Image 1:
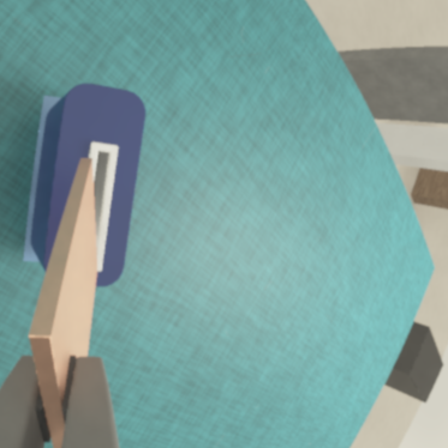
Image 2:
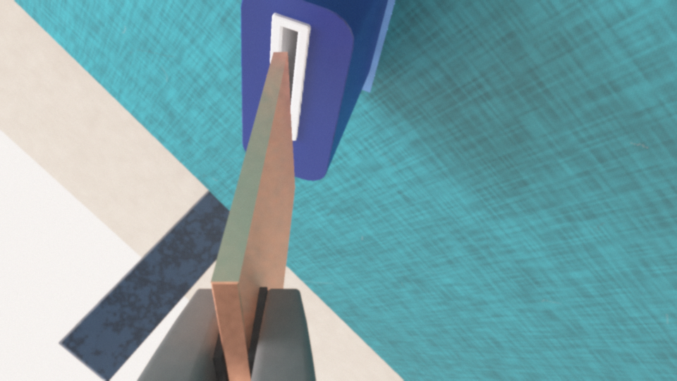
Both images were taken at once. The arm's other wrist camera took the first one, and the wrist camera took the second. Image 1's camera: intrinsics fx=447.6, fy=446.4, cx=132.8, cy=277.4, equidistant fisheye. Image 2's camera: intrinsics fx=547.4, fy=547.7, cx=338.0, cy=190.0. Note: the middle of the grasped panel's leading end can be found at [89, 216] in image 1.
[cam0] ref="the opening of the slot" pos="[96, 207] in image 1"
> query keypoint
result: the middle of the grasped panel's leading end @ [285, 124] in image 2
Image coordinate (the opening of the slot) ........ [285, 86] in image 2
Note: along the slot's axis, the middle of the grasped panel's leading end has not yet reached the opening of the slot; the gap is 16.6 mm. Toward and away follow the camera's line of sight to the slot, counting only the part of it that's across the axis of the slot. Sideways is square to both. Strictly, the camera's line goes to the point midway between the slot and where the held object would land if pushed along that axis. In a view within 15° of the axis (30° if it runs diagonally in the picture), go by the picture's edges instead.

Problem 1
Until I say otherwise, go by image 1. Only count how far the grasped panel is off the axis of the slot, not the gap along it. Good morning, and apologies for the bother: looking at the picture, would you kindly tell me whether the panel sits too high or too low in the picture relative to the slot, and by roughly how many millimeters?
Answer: Too low, by 1 mm

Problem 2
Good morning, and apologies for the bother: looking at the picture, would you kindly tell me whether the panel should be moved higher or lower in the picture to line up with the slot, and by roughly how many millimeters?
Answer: Higher, by 1 mm

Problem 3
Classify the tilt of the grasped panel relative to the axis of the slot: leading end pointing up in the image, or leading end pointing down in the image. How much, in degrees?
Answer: Up, 20 deg

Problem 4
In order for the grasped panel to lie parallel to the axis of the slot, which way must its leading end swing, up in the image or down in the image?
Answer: Down

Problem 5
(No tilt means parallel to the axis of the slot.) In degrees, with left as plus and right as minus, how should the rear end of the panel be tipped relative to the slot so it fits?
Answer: -17°

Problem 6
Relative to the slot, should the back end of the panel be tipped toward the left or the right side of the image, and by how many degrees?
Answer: Toward the right side, 17 degrees

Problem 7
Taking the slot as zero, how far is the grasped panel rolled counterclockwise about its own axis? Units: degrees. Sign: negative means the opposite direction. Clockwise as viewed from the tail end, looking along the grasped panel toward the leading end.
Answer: 12

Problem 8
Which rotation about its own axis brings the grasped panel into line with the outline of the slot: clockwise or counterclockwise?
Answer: Clockwise
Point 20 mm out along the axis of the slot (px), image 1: [109, 212]
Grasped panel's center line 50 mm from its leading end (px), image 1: [74, 298]
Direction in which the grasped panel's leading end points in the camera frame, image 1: [0.00, -0.57, 0.82]
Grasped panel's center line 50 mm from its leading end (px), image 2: [267, 228]
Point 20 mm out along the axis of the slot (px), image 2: [260, 131]
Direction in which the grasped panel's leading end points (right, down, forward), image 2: [0.00, -0.57, 0.82]
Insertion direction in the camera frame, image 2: [0.31, -0.78, 0.55]
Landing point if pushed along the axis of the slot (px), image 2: [304, 87]
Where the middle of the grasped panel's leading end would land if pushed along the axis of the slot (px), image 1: [80, 212]

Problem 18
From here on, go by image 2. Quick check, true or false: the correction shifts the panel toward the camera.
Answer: False

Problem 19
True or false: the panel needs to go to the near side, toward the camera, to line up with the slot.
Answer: False

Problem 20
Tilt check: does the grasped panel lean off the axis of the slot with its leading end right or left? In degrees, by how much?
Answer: Left, 8 deg

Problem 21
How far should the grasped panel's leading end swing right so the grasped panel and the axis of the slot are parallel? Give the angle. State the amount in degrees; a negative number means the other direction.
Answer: 8
